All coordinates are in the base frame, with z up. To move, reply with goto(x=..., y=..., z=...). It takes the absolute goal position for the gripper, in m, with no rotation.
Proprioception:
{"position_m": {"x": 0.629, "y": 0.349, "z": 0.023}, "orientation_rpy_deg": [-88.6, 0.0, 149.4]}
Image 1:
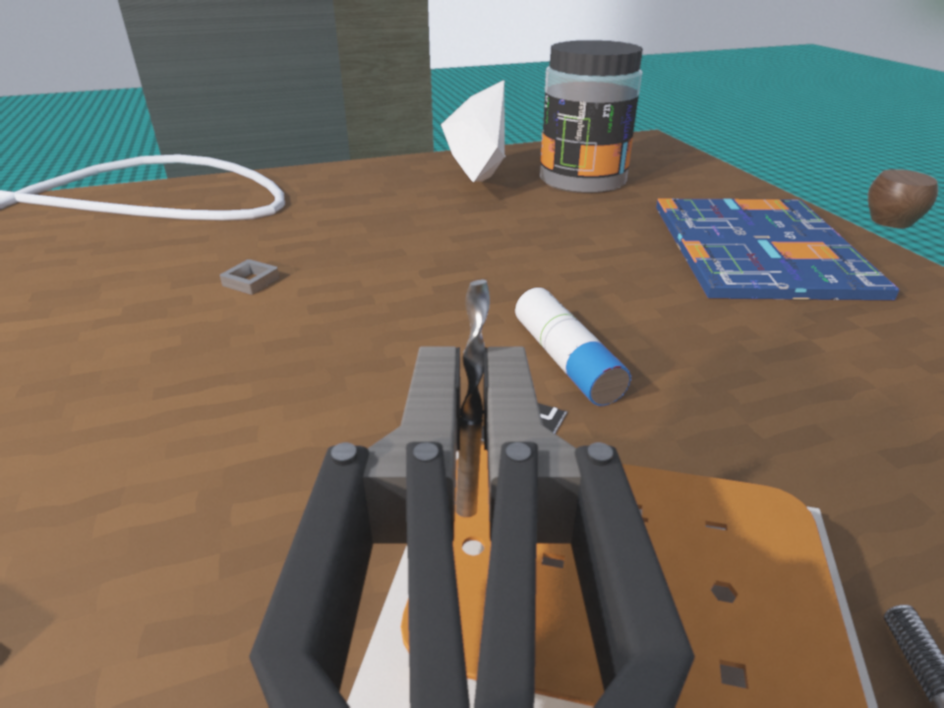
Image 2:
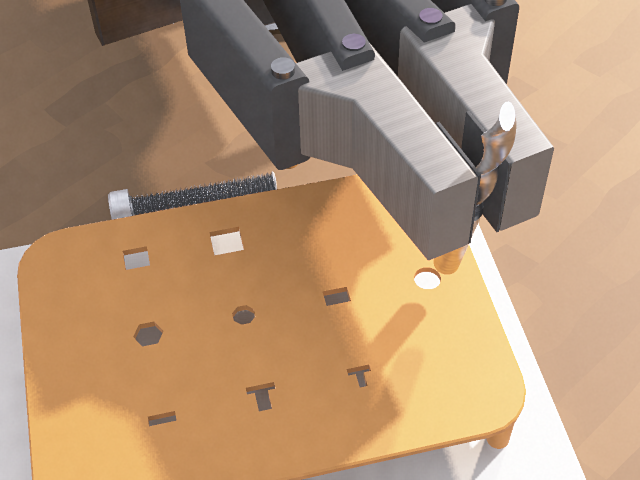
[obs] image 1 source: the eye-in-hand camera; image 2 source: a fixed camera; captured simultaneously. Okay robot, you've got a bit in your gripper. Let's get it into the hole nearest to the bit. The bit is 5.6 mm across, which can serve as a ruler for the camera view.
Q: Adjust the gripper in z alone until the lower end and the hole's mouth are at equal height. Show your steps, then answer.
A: Now at {"x": 0.629, "y": 0.349, "z": 0.023}
Move by {"x": 0.000, "y": 0.000, "z": -0.009}
x: 0.629 + 0.000 = 0.629
y: 0.349 + 0.000 = 0.349
z: 0.023 - 0.009 = 0.014
So: goto(x=0.629, y=0.349, z=0.014)
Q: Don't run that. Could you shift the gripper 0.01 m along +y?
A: goto(x=0.629, y=0.359, z=0.023)
